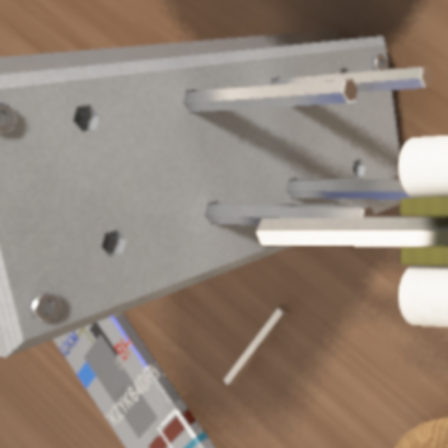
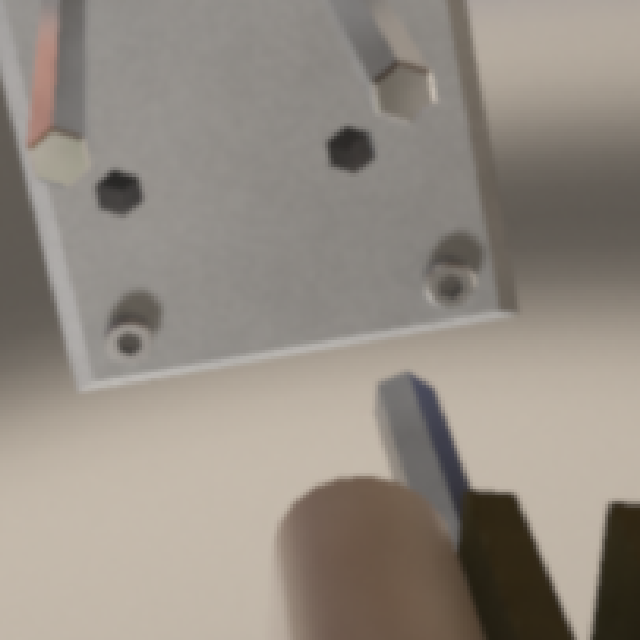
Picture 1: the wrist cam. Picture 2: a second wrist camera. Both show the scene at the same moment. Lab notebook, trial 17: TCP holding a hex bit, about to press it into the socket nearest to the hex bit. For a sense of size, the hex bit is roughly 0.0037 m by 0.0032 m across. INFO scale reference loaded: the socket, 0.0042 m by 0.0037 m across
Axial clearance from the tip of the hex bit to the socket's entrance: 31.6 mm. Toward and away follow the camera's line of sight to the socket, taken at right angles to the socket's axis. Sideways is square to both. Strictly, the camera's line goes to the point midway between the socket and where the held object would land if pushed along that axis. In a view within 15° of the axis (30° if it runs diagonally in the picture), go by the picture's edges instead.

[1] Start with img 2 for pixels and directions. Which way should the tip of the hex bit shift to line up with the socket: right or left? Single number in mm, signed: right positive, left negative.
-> 2.7
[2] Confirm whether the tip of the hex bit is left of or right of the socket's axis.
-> left
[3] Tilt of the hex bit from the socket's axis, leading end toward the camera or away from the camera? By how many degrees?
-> away, 2°
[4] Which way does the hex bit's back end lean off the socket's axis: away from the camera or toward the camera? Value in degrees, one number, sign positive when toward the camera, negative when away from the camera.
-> 2
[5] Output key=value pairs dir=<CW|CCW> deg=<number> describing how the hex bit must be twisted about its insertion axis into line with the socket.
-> dir=CCW deg=15
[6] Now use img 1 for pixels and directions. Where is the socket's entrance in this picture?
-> (113, 243)
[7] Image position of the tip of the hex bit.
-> (265, 231)
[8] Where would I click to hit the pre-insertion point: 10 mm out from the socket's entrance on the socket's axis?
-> (157, 246)
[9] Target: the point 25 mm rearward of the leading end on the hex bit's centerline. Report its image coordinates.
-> (428, 231)
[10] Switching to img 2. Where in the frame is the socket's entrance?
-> (350, 149)
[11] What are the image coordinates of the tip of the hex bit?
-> (403, 398)
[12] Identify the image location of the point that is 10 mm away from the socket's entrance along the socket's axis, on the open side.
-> (376, 211)
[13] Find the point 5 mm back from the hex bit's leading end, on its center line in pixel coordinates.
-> (421, 453)
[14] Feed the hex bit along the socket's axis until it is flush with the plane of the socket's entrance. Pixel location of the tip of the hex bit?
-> (314, 151)
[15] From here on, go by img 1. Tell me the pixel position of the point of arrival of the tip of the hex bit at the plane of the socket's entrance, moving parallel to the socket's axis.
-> (112, 224)
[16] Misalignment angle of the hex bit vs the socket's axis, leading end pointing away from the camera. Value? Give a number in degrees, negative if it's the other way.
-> -1
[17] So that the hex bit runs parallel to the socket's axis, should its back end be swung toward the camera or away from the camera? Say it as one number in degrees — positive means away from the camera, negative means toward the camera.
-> -1
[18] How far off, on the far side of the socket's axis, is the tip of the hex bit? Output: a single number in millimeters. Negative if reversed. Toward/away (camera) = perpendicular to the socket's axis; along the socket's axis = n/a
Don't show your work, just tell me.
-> -0.5
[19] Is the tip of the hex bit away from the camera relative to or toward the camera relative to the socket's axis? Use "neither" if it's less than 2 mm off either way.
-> neither
